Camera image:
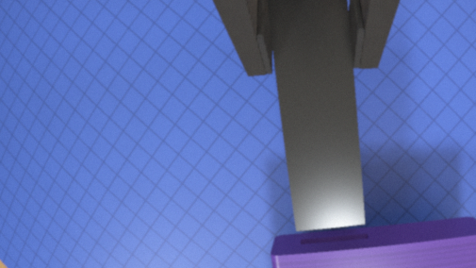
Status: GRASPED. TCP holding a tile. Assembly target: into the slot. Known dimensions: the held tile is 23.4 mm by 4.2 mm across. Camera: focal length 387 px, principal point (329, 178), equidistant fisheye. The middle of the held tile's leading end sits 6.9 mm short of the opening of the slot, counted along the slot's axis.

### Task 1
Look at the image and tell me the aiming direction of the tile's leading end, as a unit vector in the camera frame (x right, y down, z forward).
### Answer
[0.09, 0.93, 0.35]

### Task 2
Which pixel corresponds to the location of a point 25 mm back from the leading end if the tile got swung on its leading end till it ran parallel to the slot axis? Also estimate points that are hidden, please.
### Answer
(324, 153)

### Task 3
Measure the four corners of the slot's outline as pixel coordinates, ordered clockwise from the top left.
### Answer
(300, 239), (367, 233), (369, 238), (300, 244)

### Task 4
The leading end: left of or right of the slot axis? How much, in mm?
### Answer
1 mm left

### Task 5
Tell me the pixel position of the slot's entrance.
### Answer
(334, 238)

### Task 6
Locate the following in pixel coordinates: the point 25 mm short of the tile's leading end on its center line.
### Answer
(323, 155)

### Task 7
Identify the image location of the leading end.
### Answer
(330, 225)

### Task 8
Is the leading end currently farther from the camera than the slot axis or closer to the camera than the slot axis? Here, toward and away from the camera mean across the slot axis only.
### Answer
Closer

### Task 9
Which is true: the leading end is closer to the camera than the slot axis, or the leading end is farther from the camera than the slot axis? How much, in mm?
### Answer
5 mm closer

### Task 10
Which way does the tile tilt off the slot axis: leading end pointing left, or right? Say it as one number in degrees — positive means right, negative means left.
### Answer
1

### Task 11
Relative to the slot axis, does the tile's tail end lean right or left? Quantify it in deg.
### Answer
1 deg left

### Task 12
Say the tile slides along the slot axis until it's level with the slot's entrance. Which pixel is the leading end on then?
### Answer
(331, 244)

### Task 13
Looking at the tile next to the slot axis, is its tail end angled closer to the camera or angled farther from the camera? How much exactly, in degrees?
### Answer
8 deg closer

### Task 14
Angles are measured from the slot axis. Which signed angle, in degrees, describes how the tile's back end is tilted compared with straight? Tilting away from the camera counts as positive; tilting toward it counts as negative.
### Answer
-8°

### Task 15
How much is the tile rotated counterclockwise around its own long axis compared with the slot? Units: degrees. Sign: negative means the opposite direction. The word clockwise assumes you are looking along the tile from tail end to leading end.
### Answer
0
